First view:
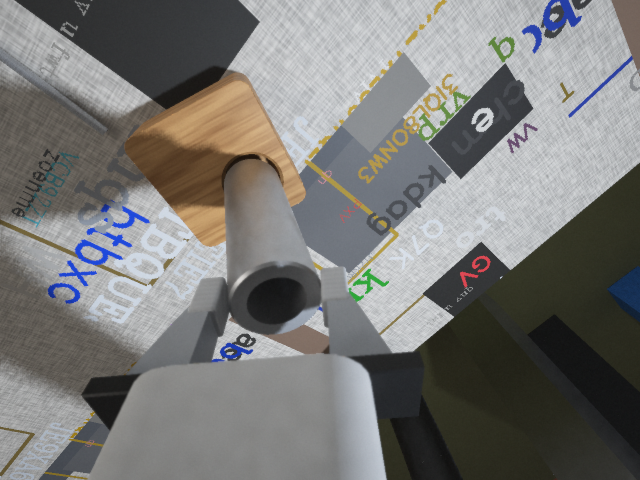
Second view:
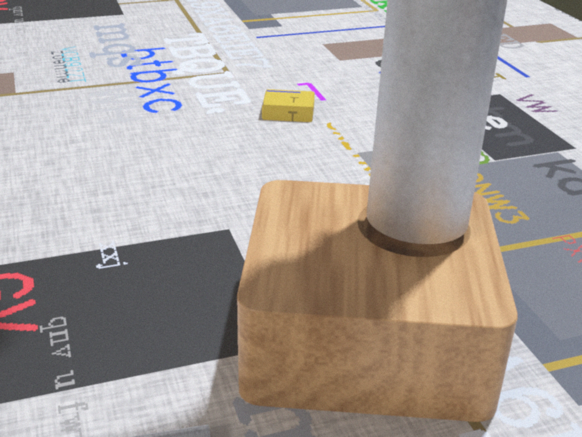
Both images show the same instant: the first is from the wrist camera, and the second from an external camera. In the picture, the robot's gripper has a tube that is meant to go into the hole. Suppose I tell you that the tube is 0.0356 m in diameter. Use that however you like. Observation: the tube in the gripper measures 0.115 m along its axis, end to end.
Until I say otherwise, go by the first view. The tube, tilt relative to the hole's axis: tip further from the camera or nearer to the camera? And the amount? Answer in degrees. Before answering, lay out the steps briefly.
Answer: If it were straight, the tube would be seen about 22° from end-on
It's seen about 22° from end-on
Its rear end leans 22 - 22 = 0°
Final answer: 0 degrees
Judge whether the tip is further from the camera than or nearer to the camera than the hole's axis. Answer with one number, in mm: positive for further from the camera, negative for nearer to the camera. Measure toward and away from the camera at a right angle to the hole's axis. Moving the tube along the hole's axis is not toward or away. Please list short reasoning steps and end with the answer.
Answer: The first view: tip at (252, 185), hole at (253, 182)
The second view: tip at (417, 217), hole at (413, 225)
Let g be the gap along the axis, d the offset away from the first view's camera, and s the offset to the right in the first view
s ≈ -0.6 mm
In the first view it looks 2.4 mm out along the axis: 0.37 g + 0.93 d = 2.4
In the second view it looks 2.7 mm out along the axis: 0.85 g - 0.17 d + 0.5 s = 2.7
Solving: g = 3.7 mm, d = 1.1 mm
Final answer: 1.1
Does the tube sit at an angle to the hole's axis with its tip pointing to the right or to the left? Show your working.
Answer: Tip at (252, 185)
50 mm back along its center line: (260, 221)
If it were straight, that would be at (256, 222)
The difference has a component of 4.3 px to the right
At about 1.93 px/mm, that's 4.3 / 1.93 = 2.2 mm
Its rear end leans asin(2.2 / 50) = 3° that way, so its tip points to the left
Final answer: Left
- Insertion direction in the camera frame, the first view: [-0.21, -0.52, 0.83]
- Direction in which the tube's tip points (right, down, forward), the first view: [-0.25, -0.51, 0.82]
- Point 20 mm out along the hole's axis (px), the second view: (419, 175)
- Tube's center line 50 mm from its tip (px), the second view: (435, 81)
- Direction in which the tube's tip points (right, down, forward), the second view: [-0.04, 0.87, 0.49]
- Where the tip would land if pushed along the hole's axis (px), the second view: (415, 226)
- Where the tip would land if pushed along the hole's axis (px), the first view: (252, 183)
